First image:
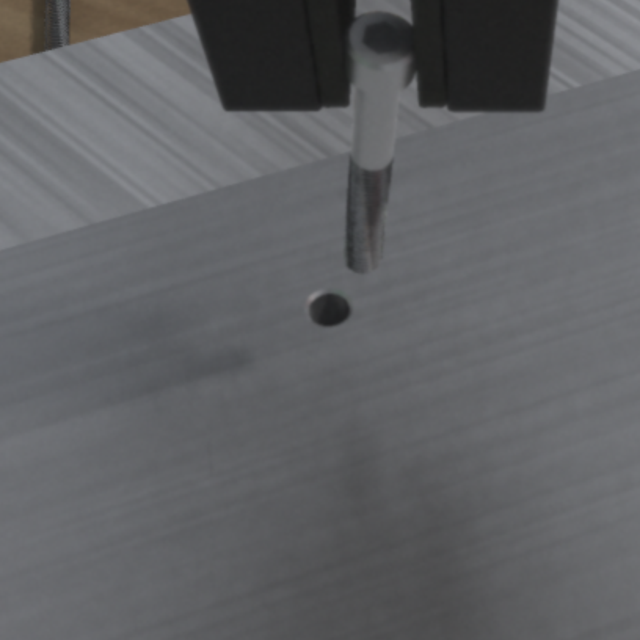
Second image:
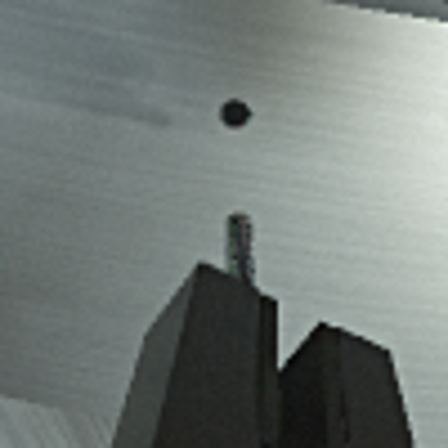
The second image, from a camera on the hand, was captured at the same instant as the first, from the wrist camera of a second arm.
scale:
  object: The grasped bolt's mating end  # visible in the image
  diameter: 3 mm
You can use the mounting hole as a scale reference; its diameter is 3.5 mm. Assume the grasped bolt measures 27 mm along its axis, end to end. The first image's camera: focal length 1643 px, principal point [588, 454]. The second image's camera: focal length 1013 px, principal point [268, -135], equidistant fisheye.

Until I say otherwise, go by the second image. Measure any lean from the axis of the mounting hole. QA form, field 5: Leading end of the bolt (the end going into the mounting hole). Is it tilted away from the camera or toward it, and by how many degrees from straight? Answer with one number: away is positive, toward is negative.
-10°

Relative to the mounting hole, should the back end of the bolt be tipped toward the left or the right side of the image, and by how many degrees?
Toward the left side, 3 degrees

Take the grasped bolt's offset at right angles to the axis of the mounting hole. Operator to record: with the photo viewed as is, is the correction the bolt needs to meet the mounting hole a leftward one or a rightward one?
Leftward

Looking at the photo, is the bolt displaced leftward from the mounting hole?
No

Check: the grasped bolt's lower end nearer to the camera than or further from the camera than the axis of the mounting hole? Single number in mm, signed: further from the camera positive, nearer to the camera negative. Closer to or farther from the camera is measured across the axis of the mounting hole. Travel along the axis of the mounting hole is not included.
6.8

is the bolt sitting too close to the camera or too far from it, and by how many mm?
too far from the camera, 6.8 mm
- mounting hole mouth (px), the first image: [328, 307]
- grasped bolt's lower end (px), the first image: [362, 258]
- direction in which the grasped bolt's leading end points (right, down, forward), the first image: [-0.17, 0.41, 0.89]
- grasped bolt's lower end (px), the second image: [238, 221]
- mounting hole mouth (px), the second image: [235, 114]
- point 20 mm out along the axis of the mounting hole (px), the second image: [229, 199]
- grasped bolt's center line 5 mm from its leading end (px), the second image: [240, 252]
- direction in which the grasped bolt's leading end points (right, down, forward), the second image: [-0.05, -0.37, 0.93]
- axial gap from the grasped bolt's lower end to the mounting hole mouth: 13.4 mm
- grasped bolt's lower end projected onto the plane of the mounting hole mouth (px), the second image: [241, 164]
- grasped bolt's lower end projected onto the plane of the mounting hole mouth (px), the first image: [375, 359]
